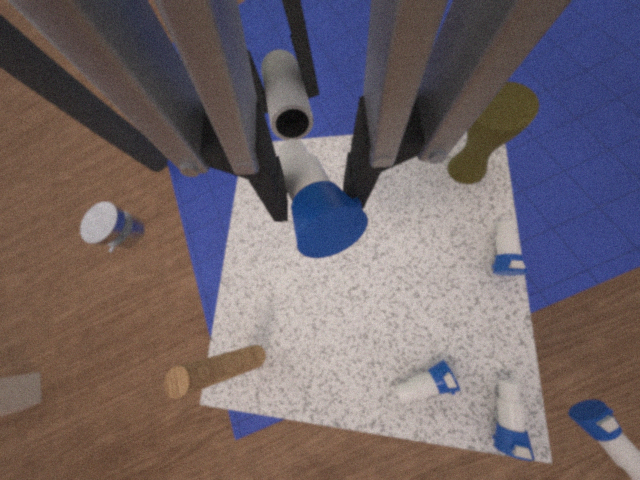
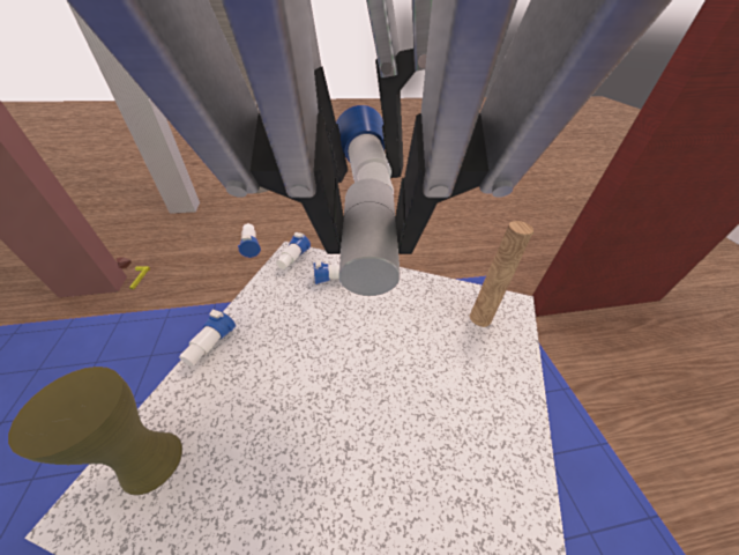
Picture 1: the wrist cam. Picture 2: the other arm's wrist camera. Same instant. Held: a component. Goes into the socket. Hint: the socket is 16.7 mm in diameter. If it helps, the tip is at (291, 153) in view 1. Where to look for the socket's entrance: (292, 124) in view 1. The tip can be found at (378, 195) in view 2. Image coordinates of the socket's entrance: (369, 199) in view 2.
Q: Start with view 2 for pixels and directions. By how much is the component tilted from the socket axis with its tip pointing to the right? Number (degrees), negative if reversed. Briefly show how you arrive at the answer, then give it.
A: Tip at (378, 195)
50 mm back along its center line: (360, 135)
If it were straight, that would be at (376, 145)
The difference has a component of 15.9 px to the left
At about 1.73 px/mm, that's 15.9 / 1.73 = 9.2 mm
Its tail end leans asin(9.2 / 50) = 11° that way, so its tip points to the right
So: 11
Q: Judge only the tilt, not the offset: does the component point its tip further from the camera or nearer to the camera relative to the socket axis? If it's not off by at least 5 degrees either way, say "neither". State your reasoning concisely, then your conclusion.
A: Tip at (378, 195)
50 mm back along its center line: (360, 135)
If it were straight, that would be at (376, 145)
The difference has a component of 11.5 px nearer to the camera
At about 1.72 px/mm, that's 11.5 / 1.72 = 6.7 mm
Its tail end leans asin(6.7 / 50) = 8° that way, so its tip points further from the camera
So: further
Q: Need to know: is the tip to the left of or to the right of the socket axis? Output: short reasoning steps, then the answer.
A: Tip at (378, 195), socket at (369, 199)
Gap along the axis ≈ 11.8 mm
Pushed straight in, it lands at (378, 211)
Its miss has a component of 9.3 px to the right
Scale that way ≈ 2.24 px/mm
Offset = 9.3 / 2.24 = 4.2 mm
So: right
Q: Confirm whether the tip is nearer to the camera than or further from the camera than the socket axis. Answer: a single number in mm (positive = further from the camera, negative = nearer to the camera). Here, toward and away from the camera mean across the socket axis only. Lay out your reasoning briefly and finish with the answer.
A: View 2: tip at (378, 195), socket at (369, 199)
View 1: tip at (291, 153), socket at (292, 124)
Let g be the gap along the axis, d the offset away from view 2's camera, and s the offset to the right in view 2
s ≈ 4.1 mm
In view 2 it looks 1.9 mm out along the axis: 0.58 g - 0.81 d + 0.02 s = 1.9
In view 1 it looks 12.6 mm out along the axis: 0.64 g + 0.77 d + 0.07 s = 12.6
Solving: g = 11.8 mm, d = 6.2 mm
So: 6.2
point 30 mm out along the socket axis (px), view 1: (303, 170)
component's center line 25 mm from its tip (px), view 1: (308, 185)
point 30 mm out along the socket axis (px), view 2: (369, 163)
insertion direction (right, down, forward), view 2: [0.00, 0.77, -0.64]
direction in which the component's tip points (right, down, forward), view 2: [0.19, 0.83, -0.52]
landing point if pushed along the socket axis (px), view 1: (288, 136)
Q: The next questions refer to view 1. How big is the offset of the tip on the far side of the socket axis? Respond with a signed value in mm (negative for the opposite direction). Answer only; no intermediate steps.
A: 6.7
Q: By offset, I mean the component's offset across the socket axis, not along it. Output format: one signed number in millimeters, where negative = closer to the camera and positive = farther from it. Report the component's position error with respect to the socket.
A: 6.7
